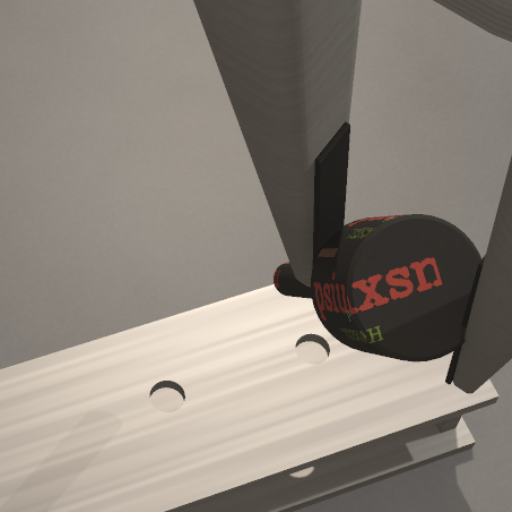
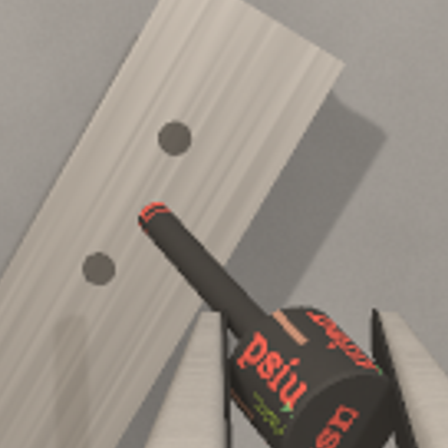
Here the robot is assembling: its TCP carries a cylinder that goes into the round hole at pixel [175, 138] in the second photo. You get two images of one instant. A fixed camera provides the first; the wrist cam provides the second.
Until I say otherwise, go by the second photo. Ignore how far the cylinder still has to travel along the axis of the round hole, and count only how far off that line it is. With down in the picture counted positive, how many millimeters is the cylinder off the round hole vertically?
9 mm
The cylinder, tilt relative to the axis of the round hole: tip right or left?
left
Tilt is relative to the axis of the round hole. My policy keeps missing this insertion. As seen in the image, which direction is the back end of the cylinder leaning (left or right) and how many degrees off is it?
Right, 25 degrees
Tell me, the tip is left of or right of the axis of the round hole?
left
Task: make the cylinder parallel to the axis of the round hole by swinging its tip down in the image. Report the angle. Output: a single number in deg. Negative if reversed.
20
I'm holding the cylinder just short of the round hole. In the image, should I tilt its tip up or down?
Down
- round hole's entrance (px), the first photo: (312, 349)
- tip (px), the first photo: (289, 279)
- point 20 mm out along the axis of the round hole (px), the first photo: (329, 285)
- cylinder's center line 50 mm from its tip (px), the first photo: (402, 286)
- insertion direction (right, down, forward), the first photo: [-0.05, 0.56, 0.83]
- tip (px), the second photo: (153, 217)
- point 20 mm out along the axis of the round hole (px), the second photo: (172, 147)
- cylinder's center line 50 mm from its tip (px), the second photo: (321, 404)
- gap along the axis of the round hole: 31 mm
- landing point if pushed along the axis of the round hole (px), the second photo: (160, 194)
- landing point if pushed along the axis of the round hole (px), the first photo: (267, 379)
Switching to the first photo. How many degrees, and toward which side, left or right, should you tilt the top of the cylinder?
15 degrees, left
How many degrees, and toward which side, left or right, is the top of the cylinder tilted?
15 degrees, right
